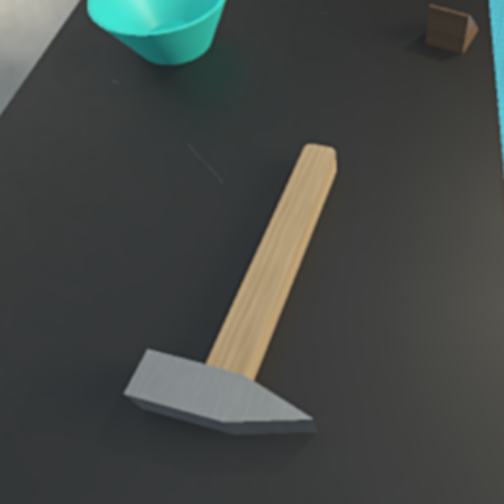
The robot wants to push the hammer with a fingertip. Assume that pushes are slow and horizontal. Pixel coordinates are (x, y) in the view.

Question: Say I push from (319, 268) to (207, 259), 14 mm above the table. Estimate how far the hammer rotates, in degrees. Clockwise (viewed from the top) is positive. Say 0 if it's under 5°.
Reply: -38
